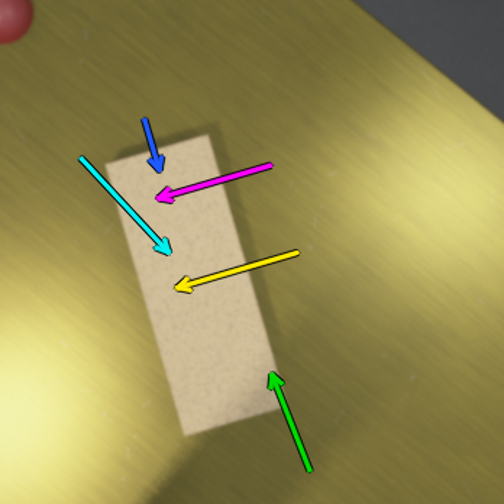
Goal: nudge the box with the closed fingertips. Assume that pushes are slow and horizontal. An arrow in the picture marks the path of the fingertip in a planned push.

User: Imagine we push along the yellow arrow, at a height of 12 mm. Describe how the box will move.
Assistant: It slides along with almost no turn.
